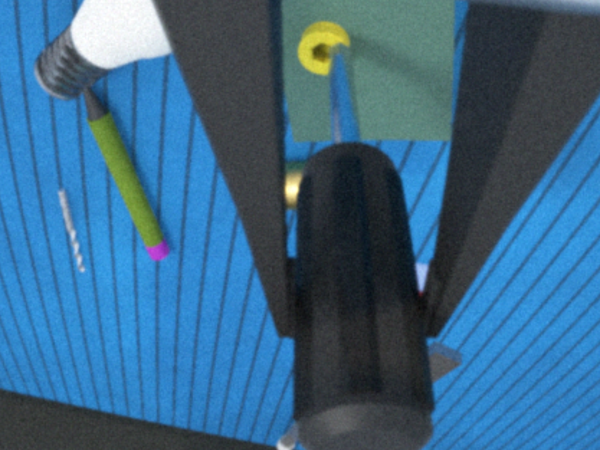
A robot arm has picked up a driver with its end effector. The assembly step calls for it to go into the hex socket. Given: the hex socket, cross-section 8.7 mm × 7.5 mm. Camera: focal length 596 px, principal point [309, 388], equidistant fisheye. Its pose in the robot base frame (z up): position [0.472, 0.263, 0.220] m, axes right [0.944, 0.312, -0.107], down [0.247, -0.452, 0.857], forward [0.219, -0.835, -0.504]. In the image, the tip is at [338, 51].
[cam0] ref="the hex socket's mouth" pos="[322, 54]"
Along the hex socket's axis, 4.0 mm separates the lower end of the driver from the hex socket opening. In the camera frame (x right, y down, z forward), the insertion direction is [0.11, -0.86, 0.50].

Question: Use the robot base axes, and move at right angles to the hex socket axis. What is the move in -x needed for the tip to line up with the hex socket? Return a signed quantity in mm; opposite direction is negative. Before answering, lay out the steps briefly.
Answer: Move right ≈ -5.2 mm, along [0.98, 0.19, 0.00]
Move away from the camera ≈ 4.3 mm, along [0.19, -0.98, 0.00]
x: -5.2 × 0.98 + 4.3 × 0.19 = -4.3 mm
Answer: 4.3
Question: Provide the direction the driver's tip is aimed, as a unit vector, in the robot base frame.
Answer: [-0.10, -0.05, -0.99]
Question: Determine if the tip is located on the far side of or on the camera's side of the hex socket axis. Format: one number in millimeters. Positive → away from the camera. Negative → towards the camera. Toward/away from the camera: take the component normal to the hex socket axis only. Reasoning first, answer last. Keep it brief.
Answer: Tip at [338, 51], hex socket at [322, 54]
Gap along the axis ≈ 4.0 mm
Pushed straight in, it lands at [339, 46]
Its miss has a component of 10.4 px towards the camera
Scale that way ≈ 2.44 px/mm
Offset = 10.4 / 2.44 = 4.3 mm
Answer: -4.3
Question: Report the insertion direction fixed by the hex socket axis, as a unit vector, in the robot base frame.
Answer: [0.00, 0.00, -1.00]
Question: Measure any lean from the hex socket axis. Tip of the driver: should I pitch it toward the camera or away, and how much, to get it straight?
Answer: Toward, 2°
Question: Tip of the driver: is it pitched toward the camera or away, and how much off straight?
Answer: Away, 2°
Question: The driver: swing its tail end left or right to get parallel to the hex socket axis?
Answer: left
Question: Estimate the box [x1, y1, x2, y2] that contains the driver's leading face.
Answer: [330, 43, 347, 59]
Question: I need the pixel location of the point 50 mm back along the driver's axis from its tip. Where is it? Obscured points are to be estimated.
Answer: [345, 129]
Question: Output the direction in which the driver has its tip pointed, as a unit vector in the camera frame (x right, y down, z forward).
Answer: [0.00, -0.86, 0.52]
